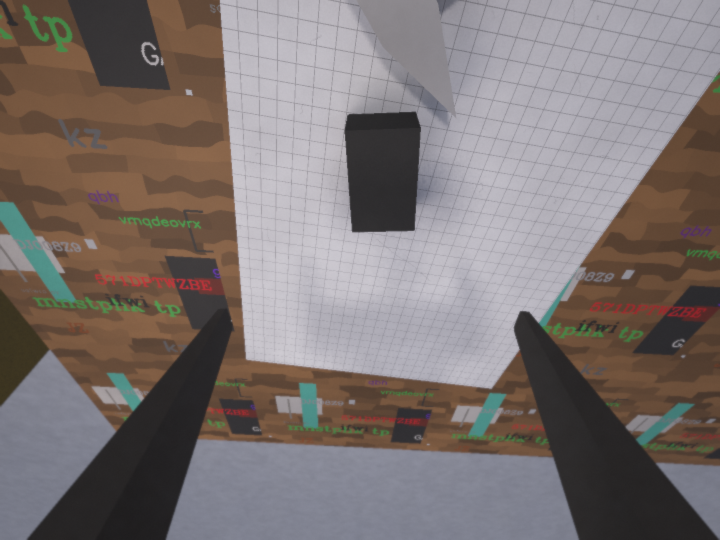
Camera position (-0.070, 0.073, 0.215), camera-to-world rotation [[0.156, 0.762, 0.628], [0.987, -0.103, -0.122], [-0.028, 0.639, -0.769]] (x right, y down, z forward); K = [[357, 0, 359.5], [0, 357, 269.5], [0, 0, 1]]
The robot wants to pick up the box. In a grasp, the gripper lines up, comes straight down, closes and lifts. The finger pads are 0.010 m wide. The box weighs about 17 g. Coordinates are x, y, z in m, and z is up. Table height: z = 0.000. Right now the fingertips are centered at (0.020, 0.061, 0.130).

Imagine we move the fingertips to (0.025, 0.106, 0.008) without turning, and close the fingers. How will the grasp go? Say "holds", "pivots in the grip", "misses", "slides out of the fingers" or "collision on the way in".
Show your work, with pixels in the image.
Open fingertips: (365, 165) and (530, 164)
Their height above the table: 0.008 m
Way in: a finger hits the box at (364, 186).
Answer: collision on the way in
